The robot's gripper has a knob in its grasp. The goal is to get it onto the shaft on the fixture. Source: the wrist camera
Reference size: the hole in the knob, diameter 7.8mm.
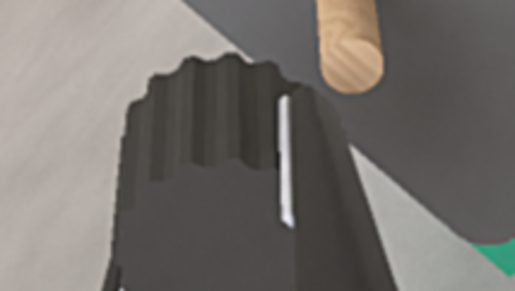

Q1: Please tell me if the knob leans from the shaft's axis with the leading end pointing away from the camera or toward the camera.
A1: Toward
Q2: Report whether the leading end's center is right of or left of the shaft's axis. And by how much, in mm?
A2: 16.1 mm left
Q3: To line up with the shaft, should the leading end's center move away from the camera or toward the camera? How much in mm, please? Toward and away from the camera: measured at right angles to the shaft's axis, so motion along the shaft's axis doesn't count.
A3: 9.4 mm toward
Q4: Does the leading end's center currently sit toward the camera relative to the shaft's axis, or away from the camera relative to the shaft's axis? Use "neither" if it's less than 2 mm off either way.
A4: Away
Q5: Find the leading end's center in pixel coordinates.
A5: (223,139)
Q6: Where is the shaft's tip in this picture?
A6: (352,66)
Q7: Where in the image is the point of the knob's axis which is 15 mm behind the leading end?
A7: (223,211)
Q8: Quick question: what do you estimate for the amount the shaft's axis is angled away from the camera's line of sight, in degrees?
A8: 29
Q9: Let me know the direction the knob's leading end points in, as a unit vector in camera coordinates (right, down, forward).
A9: [0.00, -0.47, 0.88]
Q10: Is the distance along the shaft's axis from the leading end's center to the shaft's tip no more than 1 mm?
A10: Yes
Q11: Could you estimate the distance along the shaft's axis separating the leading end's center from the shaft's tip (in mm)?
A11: 0.7
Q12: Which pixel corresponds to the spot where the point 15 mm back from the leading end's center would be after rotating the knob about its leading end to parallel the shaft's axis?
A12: (220,207)
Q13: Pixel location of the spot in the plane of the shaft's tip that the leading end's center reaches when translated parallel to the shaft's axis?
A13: (223,136)
